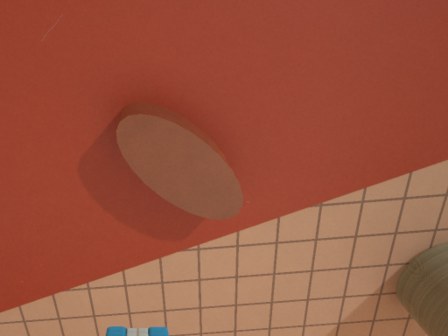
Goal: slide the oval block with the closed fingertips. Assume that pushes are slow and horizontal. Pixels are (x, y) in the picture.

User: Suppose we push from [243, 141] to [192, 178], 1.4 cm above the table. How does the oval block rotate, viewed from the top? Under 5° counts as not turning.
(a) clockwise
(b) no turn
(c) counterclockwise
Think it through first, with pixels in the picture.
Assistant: In the picture, it goes mostly left.
The center of mass is at [180, 161].
The push's line passes below the center of mass.
Pushing left, below the center of mass, turns it clockwise.
Answer: a
